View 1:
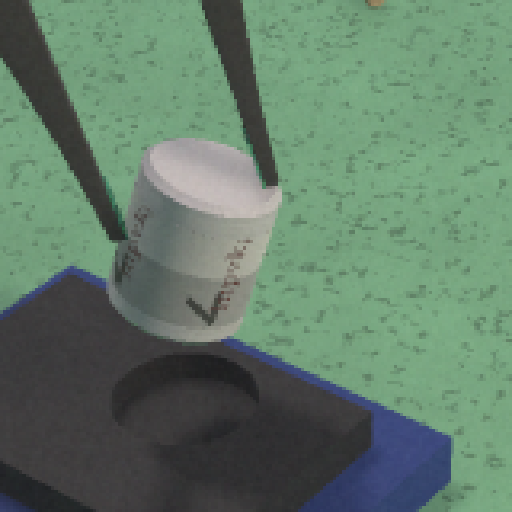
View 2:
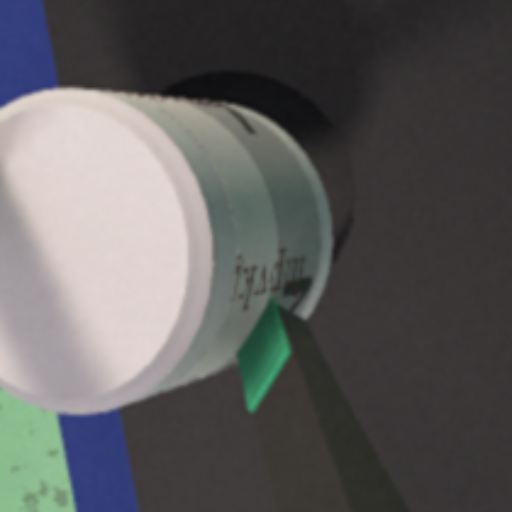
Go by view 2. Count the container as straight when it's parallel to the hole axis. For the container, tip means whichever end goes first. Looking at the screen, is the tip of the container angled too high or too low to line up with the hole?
Too low

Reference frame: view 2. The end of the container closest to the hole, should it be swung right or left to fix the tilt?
It should be swung left.

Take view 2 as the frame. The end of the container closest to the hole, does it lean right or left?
It leans right.

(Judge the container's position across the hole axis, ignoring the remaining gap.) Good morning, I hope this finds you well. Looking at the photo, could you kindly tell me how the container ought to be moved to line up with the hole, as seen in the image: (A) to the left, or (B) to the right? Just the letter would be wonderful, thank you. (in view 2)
A

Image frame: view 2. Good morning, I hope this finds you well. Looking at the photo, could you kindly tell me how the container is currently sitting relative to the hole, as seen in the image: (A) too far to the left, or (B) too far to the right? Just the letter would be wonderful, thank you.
B
